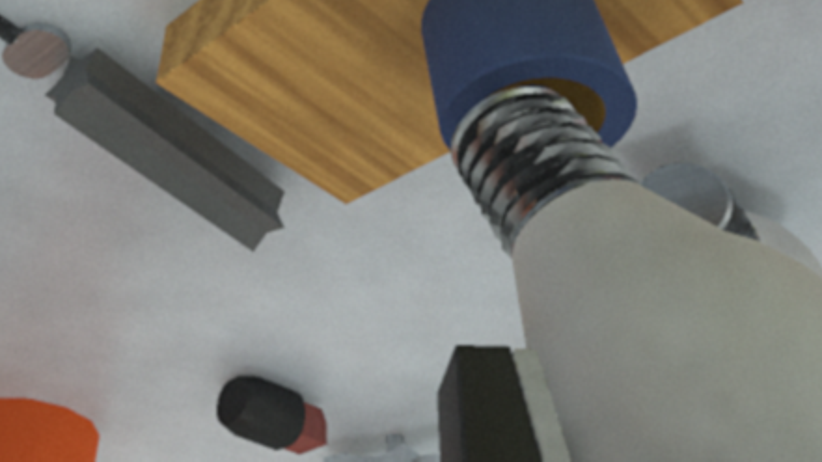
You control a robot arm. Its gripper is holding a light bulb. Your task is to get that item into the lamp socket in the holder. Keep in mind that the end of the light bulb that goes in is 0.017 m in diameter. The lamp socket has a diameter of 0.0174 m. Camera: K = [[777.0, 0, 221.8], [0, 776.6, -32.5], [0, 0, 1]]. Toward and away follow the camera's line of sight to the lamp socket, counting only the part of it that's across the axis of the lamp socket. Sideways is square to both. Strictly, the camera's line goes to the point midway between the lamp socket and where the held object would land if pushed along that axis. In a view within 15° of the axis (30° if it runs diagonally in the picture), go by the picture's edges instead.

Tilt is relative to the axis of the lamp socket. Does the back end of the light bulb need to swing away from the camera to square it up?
Yes
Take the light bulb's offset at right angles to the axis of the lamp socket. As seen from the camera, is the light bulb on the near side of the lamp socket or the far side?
near
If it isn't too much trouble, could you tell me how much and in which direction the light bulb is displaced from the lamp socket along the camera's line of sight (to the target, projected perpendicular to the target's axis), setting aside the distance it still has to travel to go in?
4 mm toward the camera
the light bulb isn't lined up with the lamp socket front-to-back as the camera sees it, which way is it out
forward, toward the camera
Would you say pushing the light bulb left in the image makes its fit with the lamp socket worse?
Yes
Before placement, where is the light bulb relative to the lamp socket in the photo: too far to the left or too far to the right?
It's too far to the left.
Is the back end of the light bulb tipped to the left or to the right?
right
